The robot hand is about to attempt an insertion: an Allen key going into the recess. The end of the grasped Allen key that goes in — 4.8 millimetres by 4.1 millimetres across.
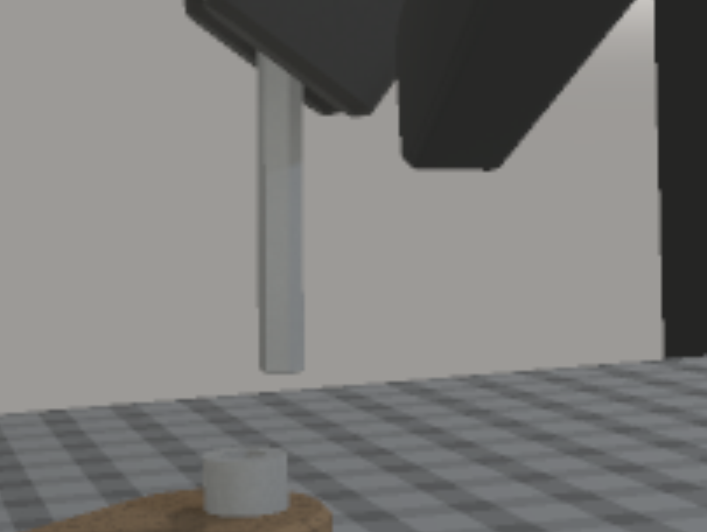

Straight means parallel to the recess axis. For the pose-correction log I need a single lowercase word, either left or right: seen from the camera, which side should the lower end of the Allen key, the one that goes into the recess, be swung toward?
right
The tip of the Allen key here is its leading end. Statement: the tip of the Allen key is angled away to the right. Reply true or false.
false
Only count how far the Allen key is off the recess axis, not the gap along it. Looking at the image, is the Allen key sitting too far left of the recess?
No
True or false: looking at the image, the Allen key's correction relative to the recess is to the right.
False
